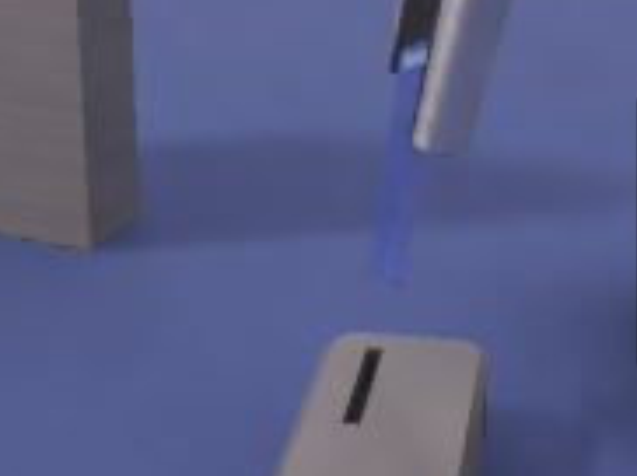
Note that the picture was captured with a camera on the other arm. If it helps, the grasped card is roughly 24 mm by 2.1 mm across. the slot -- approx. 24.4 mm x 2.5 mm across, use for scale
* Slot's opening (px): [363, 384]
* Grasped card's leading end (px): [384, 278]
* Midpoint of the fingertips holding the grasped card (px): [423, 105]
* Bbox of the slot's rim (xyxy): [341, 347, 383, 424]
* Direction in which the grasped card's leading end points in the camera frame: [-0.14, 0.98, 0.14]
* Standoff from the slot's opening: 13.2 mm
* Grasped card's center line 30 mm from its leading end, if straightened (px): [391, 65]
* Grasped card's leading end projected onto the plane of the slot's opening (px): [380, 364]

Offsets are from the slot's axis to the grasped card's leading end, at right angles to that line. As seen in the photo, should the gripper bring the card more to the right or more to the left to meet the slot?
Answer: It should bring it more to the left.

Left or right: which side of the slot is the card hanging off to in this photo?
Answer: right

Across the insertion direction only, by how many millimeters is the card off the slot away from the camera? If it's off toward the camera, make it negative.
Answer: +6.6 mm

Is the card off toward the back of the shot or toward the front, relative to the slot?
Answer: Toward the back

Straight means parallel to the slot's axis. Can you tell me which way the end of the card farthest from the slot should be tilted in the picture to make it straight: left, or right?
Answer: Left

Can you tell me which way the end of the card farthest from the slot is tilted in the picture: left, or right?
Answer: Right

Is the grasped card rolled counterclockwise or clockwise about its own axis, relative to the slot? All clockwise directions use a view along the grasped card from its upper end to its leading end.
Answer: Counterclockwise

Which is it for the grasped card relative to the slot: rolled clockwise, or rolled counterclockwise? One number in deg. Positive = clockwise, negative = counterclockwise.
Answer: -13

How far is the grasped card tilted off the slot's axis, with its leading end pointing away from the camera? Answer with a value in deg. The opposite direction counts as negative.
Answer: -19

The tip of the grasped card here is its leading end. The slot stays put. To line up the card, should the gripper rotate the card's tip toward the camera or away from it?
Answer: Rotate the tip 19° away from the camera.
